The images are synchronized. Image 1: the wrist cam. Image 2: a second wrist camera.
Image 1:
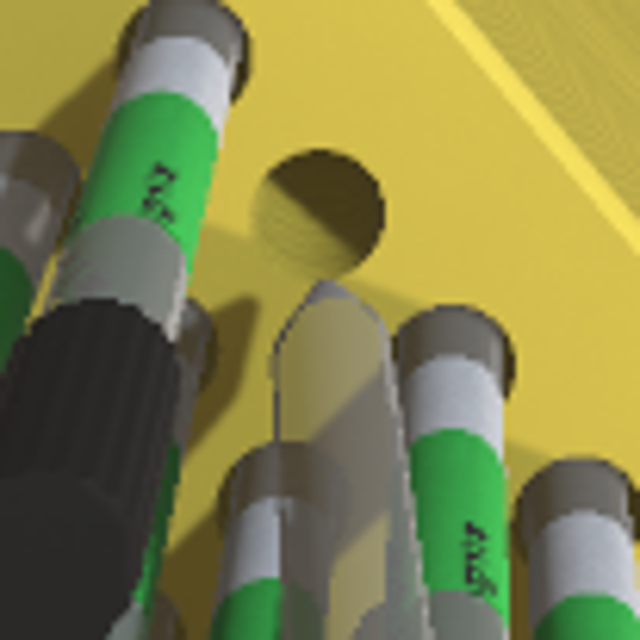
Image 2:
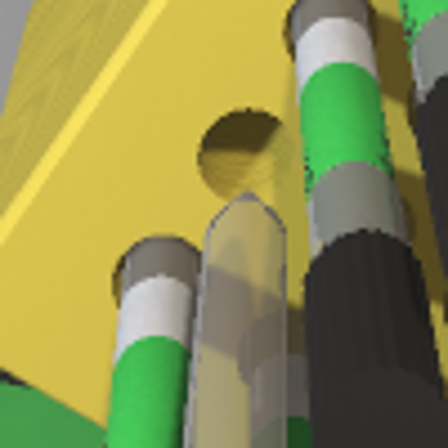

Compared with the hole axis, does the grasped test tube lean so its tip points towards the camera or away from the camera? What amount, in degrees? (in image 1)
1° away
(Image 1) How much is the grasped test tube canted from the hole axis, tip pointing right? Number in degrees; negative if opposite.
-7
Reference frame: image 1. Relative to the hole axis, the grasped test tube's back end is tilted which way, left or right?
right
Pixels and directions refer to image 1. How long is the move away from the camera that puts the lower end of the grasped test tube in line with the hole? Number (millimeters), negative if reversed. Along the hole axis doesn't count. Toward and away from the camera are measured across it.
0
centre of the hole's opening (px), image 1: (317, 216)
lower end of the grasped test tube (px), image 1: (324, 291)
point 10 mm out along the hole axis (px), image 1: (307, 297)
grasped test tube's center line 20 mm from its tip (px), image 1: (343, 486)
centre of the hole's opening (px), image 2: (246, 155)
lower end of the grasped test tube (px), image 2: (248, 200)
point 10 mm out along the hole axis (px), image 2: (247, 221)
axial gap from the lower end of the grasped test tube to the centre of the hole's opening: 9 mm
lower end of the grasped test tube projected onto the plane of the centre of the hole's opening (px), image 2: (247, 144)
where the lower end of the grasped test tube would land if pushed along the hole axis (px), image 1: (332, 221)
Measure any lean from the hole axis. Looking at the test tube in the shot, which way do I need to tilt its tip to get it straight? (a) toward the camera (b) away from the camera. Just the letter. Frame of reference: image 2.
a
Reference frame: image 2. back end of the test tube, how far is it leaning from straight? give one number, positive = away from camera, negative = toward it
-7°
